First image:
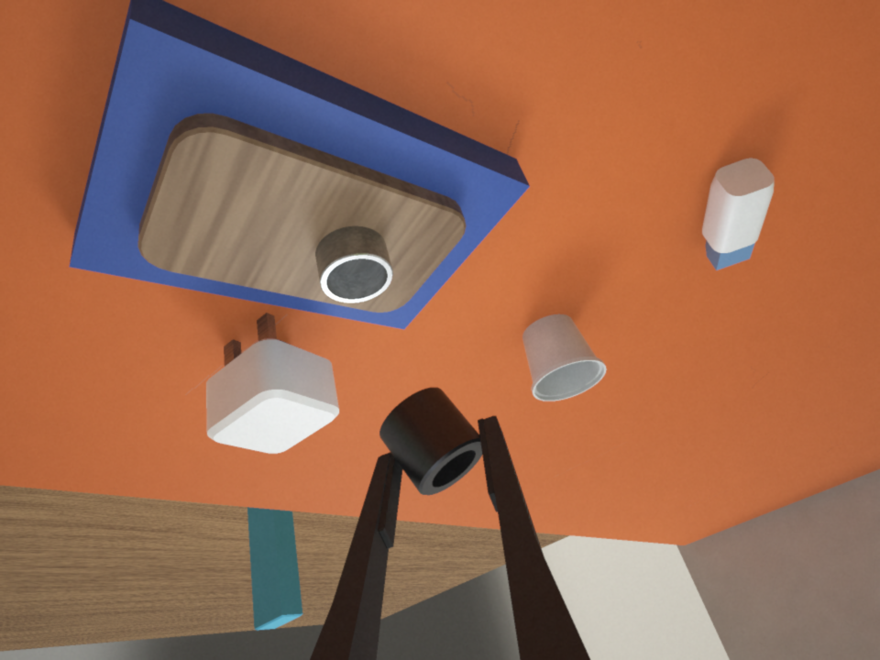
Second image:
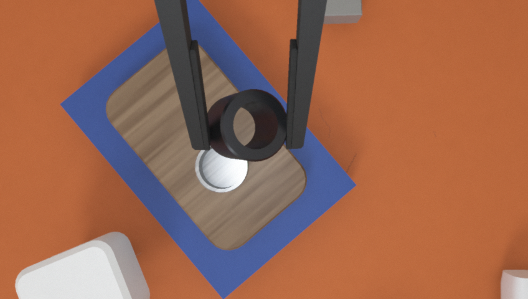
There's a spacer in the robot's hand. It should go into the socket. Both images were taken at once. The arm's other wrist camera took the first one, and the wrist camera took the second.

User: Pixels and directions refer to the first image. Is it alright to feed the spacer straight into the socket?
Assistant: Not yet. Tilt the spacer's rear end 22° to the left, pivoting on its leading end. Shift the spacer 7 mm to the left and 13 mm further from the camera. Then slide it straight in.
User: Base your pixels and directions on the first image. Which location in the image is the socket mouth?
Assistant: (357, 279)
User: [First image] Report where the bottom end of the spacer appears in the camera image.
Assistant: (412, 415)
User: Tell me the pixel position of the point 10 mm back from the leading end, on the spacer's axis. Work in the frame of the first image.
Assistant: (436, 446)
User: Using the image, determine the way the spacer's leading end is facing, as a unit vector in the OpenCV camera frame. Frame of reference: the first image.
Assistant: [-0.58, -0.65, 0.50]
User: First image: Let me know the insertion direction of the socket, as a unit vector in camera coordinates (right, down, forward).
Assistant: [-0.24, -0.80, 0.55]
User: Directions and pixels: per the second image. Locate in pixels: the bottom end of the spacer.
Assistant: (235, 127)
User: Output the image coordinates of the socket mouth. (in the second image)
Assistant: (221, 166)
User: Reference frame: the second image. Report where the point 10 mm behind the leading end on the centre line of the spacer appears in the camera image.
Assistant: (247, 126)
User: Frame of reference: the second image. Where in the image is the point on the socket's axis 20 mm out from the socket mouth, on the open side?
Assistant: (216, 166)
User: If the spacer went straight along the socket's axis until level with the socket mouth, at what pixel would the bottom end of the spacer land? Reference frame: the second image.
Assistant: (243, 139)
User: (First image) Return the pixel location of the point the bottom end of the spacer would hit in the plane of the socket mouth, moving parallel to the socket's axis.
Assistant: (371, 246)
